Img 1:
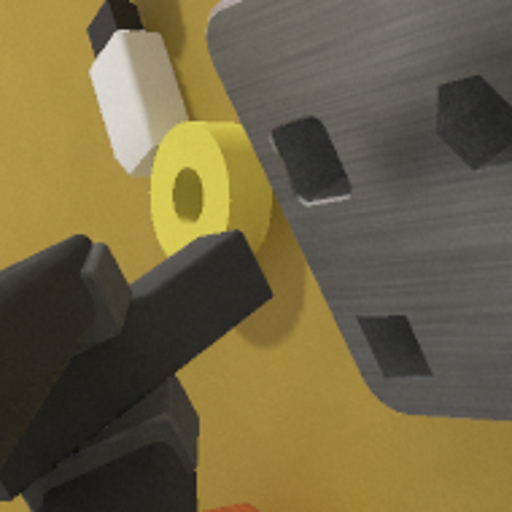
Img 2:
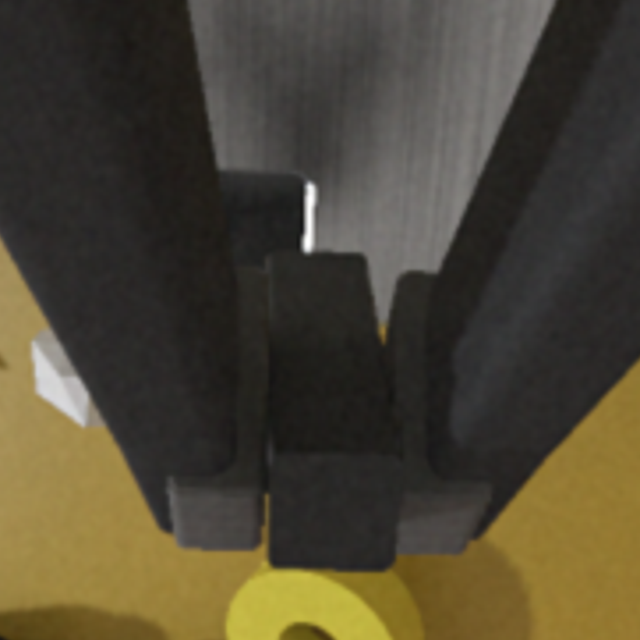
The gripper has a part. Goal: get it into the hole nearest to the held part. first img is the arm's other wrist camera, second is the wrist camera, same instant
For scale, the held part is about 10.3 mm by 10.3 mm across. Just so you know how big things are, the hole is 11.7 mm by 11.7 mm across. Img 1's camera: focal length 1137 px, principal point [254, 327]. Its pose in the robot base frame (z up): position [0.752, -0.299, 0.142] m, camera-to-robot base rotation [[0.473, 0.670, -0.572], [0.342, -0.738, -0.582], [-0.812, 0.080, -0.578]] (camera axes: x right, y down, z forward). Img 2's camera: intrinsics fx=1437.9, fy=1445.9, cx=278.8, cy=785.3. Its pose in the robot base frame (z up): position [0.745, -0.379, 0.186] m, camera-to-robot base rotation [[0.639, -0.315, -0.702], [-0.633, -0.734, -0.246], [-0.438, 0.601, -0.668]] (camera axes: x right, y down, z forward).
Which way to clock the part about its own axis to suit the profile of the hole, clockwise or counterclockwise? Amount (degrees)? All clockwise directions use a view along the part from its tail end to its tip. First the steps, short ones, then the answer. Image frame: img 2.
Across its tip, its midline runs from [264, 301] to [365, 303]
Matched to the hole, that would run from [264, 301] to [365, 303]
So it's rolled about 0°
=> 0°
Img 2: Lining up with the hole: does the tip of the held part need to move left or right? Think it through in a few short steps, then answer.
Tip at [314, 302], hole at [254, 227]
Gap along the axis ≈ 18.6 mm
Pushed straight in, it lands at [310, 229]
Its miss has a component of 56.2 px right
Scale that way ≈ 9.01 px/mm
Offset = 56.2 / 9.01 = 6.2 mm
=> left
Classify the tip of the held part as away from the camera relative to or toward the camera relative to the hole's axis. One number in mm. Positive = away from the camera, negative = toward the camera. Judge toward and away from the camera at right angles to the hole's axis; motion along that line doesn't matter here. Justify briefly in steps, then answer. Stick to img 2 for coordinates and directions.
Img 2: tip at [314, 302], hole at [254, 227]
Img 1: tip at [234, 267], hole at [309, 162]
Let g be the gap along the axis, d the offset away from img 2's camera, and s the offset to the right in img 2
s ≈ 6.2 mm
In img 2 it looks 6.9 mm out along the axis: 0.37 g + 0.93 d - 0.05 s = 6.9
In img 1 it looks 15.6 mm out along the axis: 0.8 g + 0.6 d + 0.1 s = 15.6
Solving: g = 18.4 mm, d = 0.4 mm
=> 0.4
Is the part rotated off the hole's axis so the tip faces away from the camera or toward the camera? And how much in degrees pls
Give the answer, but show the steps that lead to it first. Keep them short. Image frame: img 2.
If it were straight, the part would be seen about 24° from end-on
It's seen about 21° from end-on
Its tail end leans 24 - 21 = 3° toward the camera, so its tip points away from the camera
=> 3° away
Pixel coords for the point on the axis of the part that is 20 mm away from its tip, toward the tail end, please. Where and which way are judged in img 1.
[124, 347]
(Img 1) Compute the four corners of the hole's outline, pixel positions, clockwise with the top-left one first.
[266, 130], [318, 116], [353, 195], [300, 204]
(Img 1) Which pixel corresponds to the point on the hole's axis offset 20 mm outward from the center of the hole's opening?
[205, 230]
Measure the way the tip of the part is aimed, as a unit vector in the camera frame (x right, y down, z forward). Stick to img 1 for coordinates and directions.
[0.65, -0.52, 0.55]
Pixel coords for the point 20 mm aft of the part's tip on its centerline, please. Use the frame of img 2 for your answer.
[322, 385]
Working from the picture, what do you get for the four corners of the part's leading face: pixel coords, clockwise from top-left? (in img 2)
[265, 249], [368, 252], [362, 352], [263, 350]
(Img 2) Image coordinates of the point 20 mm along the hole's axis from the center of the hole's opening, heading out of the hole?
[253, 307]
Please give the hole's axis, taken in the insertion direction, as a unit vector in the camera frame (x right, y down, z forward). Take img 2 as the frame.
[-0.01, -0.68, 0.73]
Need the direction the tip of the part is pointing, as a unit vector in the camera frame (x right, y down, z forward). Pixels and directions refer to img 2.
[-0.01, -0.63, 0.77]
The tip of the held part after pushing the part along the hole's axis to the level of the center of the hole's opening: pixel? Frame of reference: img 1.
[327, 202]
